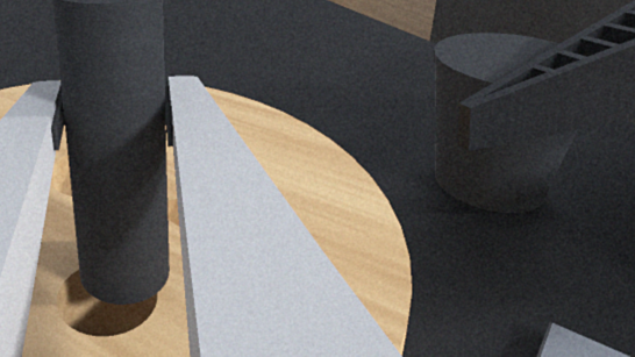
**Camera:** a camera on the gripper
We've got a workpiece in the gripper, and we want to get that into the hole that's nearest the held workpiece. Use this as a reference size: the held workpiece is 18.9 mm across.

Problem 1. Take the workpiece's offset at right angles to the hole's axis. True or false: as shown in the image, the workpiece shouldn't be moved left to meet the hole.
False

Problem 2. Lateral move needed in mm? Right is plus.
-4 mm

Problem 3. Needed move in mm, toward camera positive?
7 mm

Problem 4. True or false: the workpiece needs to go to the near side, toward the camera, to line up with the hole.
True

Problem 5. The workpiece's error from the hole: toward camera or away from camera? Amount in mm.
Away from camera, 7 mm.
